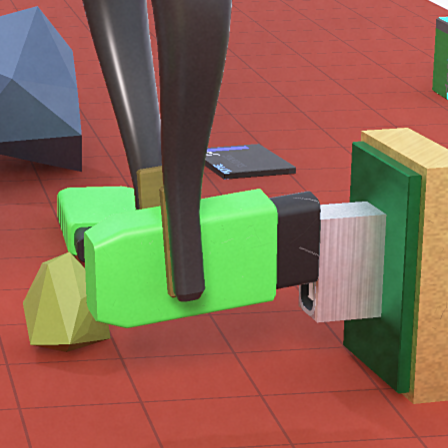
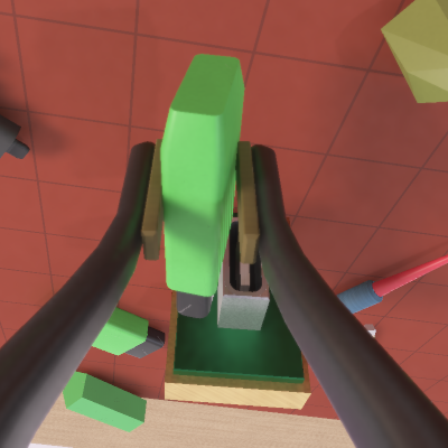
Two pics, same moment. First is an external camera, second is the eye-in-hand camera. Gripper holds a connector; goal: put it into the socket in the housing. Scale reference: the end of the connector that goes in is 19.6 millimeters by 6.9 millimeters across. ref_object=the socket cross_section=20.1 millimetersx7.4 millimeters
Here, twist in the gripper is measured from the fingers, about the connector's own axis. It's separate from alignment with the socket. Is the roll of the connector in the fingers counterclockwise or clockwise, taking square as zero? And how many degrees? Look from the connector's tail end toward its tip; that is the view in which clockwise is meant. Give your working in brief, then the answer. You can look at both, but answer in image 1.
Across its tip, its midline runs from [312, 277] to [314, 194]
Square in the fingers, that would run from [315, 281] to [311, 191]
So it's rolled about 11° clockwise
=> clockwise, 11°
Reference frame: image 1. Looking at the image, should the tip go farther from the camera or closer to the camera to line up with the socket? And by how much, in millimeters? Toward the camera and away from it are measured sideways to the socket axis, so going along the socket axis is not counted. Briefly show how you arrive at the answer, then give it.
Image 1: tip at [313, 236], socket at [308, 264]
Image 2: tip at [200, 278], socket at [244, 254]
Let g be the gap along the axis, d the offset away from image 1's camera, and s the offset downward in image 1
s ≈ -5.7 mm
In image 1 it looks -1.5 mm out along the axis: 0.93 g + 0.36 d = -1.5
In image 2 it looks -8.2 mm across the axis (right is positive): 0.87 d - 0.5 s = -8.2
Solving: g = 3.3 mm, d = -12.7 mm
=> farther, 12.7 mm
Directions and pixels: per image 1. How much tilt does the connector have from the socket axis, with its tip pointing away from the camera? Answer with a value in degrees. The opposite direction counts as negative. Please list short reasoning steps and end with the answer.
Tip at [313, 236]
30 mm back along its center line: [176, 261]
If it were straight, that would be at [174, 247]
The difference has a component of 0.1 px closer to the camera
At about 1.43 px/mm, that's 0.1 / 1.43 = 0.1 mm
Its tail end leans asin(0.1 / 30) = 0° that way
=> 0
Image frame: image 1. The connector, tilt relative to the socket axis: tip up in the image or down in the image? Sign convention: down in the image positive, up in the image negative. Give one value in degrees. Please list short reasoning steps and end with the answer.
Tip at [313, 236]
30 mm back along its center line: [176, 261]
If it were straight, that would be at [174, 247]
The difference has a component of 13.8 px down in the image
At about 4.92 px/mm, that's 13.8 / 4.92 = 2.8 mm
Its tail end leans asin(2.8 / 30) = 5° that way, so its tip points up in the image
=> -5
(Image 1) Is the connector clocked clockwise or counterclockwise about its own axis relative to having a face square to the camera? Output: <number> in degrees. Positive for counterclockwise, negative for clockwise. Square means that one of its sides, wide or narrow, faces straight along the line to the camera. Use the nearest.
-30
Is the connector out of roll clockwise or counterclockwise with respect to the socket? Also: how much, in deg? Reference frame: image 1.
clockwise, 10°
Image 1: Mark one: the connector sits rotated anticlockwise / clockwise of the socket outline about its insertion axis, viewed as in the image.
clockwise
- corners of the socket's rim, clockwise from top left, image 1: [303, 214], [316, 224], [312, 314], [300, 303]
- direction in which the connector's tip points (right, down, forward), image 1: [0.96, -0.17, 0.22]
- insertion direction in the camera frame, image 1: [0.97, -0.08, 0.21]
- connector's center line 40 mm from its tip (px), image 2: [205, 127]
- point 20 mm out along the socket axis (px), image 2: [256, 198]
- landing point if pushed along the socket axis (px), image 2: [199, 286]
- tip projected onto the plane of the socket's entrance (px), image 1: [328, 235]
